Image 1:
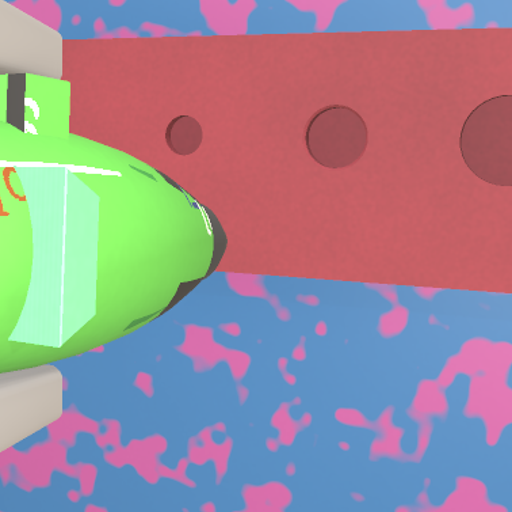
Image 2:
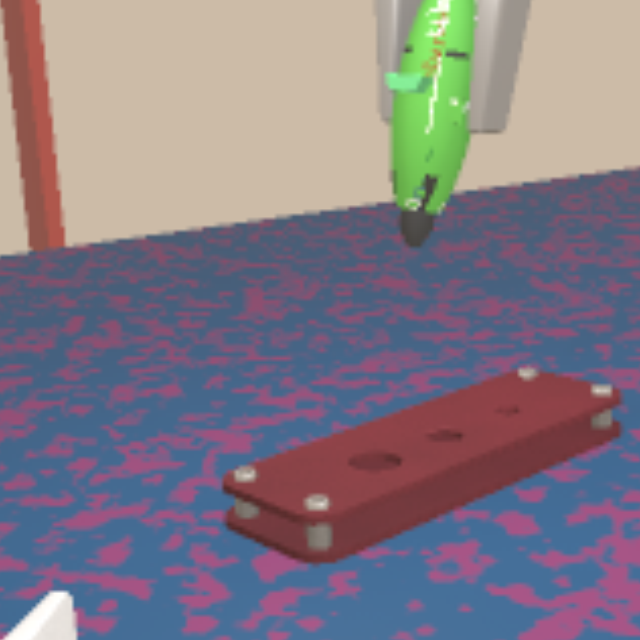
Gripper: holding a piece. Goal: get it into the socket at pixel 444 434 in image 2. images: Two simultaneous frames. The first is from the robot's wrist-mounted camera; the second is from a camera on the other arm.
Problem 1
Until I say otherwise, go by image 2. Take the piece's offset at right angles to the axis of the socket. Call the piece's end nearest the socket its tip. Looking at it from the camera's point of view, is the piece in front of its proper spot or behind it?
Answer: behind
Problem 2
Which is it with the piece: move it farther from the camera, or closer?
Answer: Move it closer to the camera, 10.1 mm.
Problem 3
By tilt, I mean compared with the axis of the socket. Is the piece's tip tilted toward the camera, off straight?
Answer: Yes.
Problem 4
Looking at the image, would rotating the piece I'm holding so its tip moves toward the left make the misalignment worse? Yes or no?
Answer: Yes
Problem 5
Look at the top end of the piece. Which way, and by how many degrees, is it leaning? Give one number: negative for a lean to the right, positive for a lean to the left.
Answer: -10°
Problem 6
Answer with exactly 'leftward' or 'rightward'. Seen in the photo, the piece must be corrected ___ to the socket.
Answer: rightward
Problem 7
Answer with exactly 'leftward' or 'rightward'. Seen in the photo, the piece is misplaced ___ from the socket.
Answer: leftward
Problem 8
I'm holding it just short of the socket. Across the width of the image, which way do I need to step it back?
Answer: To the right.
